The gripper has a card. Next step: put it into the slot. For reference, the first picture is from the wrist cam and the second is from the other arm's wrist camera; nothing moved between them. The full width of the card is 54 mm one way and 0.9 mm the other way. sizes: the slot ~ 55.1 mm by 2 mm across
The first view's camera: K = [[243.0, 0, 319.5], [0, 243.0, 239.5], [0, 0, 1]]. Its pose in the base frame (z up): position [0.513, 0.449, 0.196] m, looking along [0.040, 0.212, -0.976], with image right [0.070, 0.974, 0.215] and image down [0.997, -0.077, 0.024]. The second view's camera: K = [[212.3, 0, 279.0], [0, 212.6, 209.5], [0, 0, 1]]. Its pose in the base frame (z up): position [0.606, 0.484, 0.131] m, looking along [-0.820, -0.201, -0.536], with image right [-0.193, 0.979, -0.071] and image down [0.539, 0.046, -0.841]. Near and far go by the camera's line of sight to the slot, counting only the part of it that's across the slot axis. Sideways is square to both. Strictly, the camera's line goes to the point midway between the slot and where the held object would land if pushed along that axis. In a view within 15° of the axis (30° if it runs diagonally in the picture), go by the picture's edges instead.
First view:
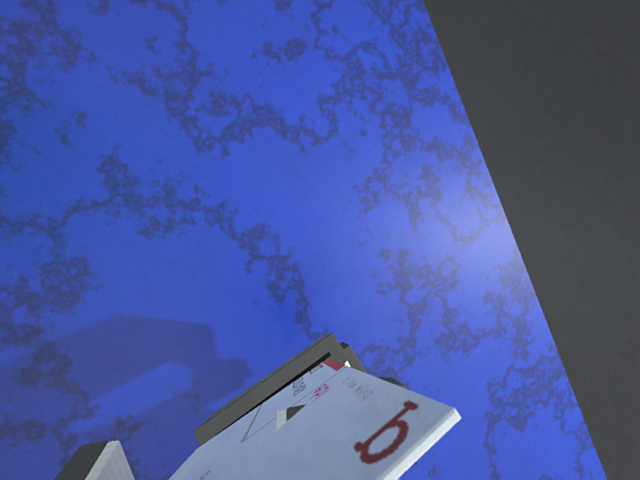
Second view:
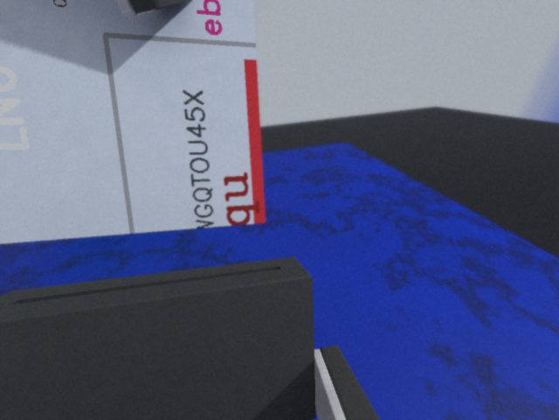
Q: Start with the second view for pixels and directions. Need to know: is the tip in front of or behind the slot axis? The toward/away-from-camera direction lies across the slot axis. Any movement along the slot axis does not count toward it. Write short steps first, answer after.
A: Tip at (144, 232), slot at (162, 282)
Gap along the axis ≈ 11.8 mm
Pushed straight in, it lands at (151, 283)
Its miss has a component of 2.5 px away from the viewer
Scale that way ≈ 1.64 px/mm
Offset = 2.5 / 1.64 = 1.5 mm
Answer: behind
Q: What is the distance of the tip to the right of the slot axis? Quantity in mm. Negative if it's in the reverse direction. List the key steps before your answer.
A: Tip at (144, 232), slot at (162, 282)
Gap along the axis ≈ 11.8 mm
Pushed straight in, it lands at (151, 283)
Its miss has a component of 11.7 px to the left
Scale that way ≈ 5.16 px/mm
Offset = 11.7 / 5.16 = 2.3 mm
Answer: -2.3
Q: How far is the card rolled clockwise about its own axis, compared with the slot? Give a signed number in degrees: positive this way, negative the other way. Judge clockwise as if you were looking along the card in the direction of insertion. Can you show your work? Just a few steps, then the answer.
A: Across its tip, its midline runs from (5, 243) to (259, 223)
Matched to the slot, that would run from (1, 244) to (259, 223)
So it's rolled about 2° clockwise
Answer: 2
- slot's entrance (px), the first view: (277, 392)
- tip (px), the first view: (268, 400)
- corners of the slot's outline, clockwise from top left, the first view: (215, 435), (328, 352), (330, 355), (217, 440)
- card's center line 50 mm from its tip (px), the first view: (244, 456)
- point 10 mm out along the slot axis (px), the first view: (275, 397)
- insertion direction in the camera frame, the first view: [-0.10, 0.39, 0.91]
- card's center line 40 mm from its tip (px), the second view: (119, 35)
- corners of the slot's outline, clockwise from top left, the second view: (12, 304), (21, 299), (277, 266), (279, 269)
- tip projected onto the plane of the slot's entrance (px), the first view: (270, 395)
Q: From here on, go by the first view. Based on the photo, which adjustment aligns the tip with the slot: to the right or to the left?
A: right
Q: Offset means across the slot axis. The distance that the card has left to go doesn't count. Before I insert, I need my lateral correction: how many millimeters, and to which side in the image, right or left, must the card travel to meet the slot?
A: 2.6 mm, right
